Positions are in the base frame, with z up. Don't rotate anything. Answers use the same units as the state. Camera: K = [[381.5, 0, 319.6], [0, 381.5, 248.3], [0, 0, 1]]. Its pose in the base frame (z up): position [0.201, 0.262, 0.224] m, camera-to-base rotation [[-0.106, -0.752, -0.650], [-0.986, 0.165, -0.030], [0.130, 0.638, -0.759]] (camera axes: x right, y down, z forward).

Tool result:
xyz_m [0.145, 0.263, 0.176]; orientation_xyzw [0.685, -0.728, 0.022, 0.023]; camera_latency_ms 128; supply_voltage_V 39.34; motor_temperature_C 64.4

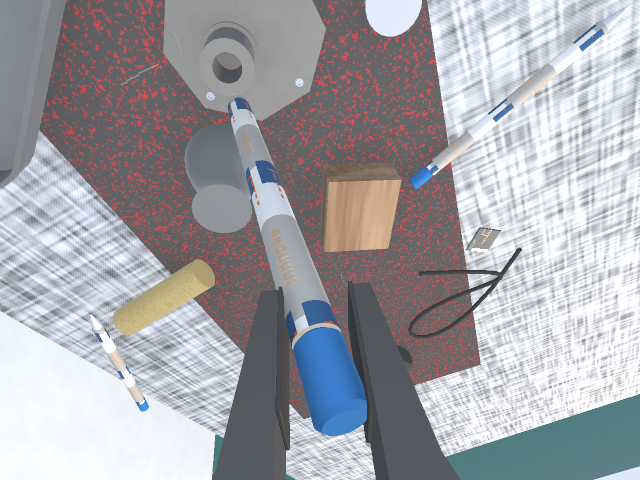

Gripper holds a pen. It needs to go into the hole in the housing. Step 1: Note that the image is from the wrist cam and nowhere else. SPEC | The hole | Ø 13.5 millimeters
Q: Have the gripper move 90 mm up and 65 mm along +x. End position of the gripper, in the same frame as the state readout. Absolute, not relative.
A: [0.210, 0.263, 0.266]

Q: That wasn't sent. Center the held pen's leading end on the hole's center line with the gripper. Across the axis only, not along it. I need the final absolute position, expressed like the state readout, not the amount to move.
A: [0.151, 0.266, 0.176]

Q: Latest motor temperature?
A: 64.4 C
